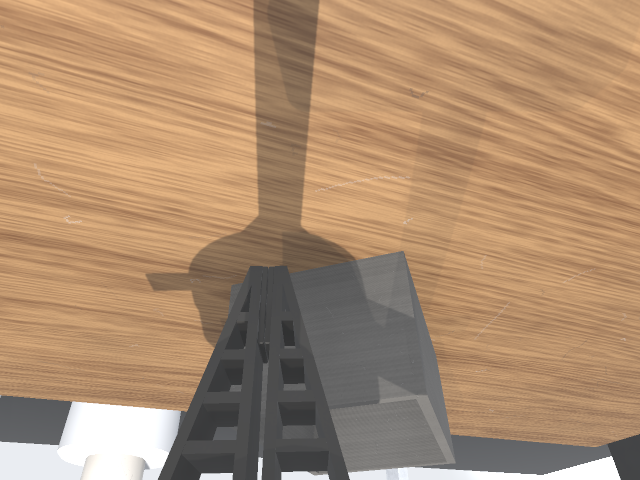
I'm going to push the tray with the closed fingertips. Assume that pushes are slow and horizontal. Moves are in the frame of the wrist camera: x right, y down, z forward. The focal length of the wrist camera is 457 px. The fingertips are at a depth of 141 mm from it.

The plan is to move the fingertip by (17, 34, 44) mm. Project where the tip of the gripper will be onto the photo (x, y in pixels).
(324, 351)

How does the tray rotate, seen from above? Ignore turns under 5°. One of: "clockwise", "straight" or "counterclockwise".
straight
